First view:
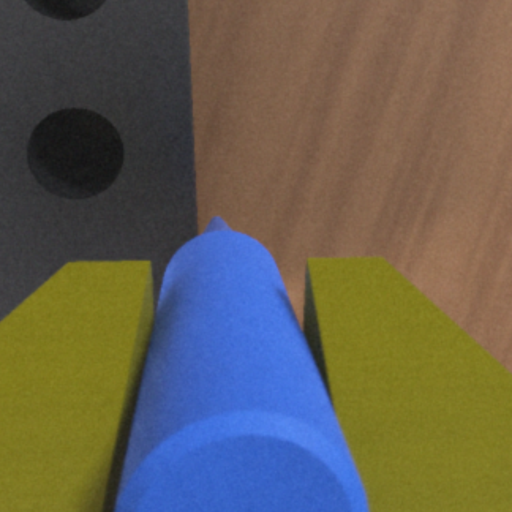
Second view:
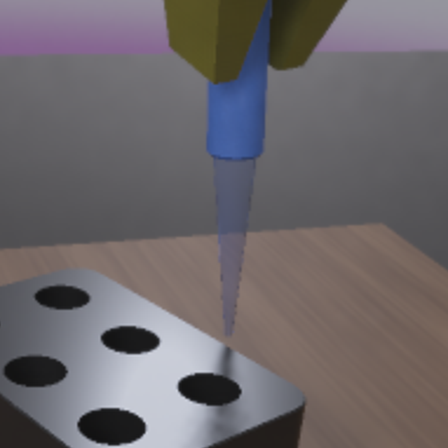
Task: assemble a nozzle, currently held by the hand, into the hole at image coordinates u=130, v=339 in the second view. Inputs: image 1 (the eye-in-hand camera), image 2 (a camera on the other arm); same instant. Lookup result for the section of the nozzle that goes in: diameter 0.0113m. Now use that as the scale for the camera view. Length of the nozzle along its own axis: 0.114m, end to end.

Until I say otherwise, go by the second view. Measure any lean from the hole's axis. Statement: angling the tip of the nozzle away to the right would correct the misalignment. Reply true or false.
false
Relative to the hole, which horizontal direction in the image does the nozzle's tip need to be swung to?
Left
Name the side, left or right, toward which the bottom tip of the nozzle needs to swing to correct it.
left
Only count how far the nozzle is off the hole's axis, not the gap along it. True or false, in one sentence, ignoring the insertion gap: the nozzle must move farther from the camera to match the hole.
False, it must not move farther from the camera.
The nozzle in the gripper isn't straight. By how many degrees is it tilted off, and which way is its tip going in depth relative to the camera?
3°, tip toward the camera
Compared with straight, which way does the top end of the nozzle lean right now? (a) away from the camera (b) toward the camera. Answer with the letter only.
a
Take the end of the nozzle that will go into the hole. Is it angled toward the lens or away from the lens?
Toward the lens
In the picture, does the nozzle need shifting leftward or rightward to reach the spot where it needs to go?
It needs shifting leftward.
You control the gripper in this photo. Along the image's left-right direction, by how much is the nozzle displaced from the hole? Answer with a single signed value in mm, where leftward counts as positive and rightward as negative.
-27.2 mm
